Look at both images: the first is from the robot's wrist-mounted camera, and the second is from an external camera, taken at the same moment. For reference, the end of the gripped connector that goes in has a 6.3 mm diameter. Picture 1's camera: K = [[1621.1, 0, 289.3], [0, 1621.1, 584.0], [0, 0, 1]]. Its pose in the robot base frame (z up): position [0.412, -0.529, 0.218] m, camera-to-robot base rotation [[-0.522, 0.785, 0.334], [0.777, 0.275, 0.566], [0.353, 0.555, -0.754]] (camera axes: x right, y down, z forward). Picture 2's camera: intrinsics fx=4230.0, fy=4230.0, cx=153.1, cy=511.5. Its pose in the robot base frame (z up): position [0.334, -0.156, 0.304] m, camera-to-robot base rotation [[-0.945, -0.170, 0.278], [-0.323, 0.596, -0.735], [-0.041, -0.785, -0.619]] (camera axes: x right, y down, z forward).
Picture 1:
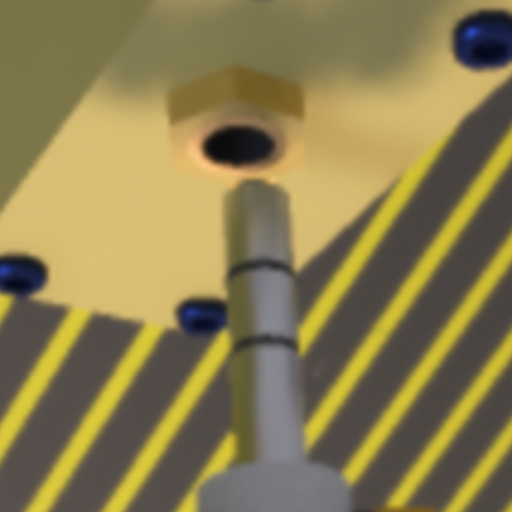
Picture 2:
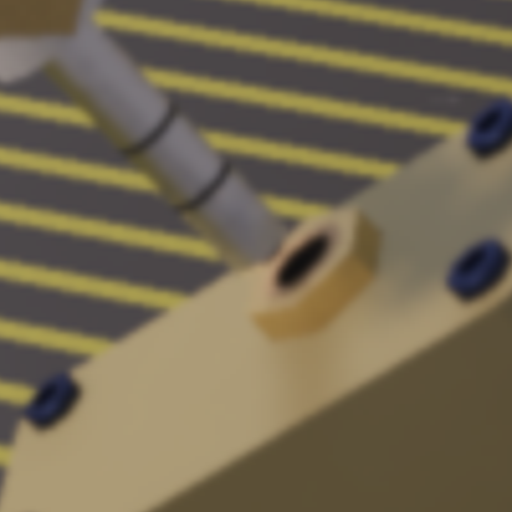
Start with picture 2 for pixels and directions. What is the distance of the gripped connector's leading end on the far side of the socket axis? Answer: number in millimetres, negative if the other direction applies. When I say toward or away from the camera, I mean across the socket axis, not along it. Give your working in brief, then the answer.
Picture 2: tip at (266, 254), socket at (301, 261)
Picture 1: tip at (255, 191), socket at (237, 146)
Let g be the gap along the axis, d the offset away from picture 2's camera, and s the offset to the right in picture 2
s ≈ -2.0 mm
In picture 2 it looks 2.7 mm out along the axis: 0.92 g + 0.39 d = 2.7
In picture 1 it looks 1.4 mm across the axis (right is positive): -1.0 d + 0.04 s = 1.4
Solving: g = 3.6 mm, d = -1.5 mm
Answer: -1.5
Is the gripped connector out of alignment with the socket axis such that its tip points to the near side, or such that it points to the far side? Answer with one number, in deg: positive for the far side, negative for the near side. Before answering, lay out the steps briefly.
Tip at (266, 254)
20 mm back along its center line: (124, 103)
If it were straight, that would be at (124, 103)
The difference has a component of 0.0 px to the near side
At about 3.82 px/mm, that's 0.0 / 3.82 = 0.0 mm
Its rear end leans asin(0.0 / 20) = 0° that way
Answer: 0
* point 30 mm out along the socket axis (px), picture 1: (254, 445)
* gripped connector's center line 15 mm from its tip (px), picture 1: (263, 336)
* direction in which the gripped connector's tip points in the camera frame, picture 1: [-0.06, -0.94, 0.32]
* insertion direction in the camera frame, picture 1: [-0.06, -0.94, 0.32]
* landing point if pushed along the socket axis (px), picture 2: (290, 280)
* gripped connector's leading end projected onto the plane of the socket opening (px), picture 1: (253, 158)
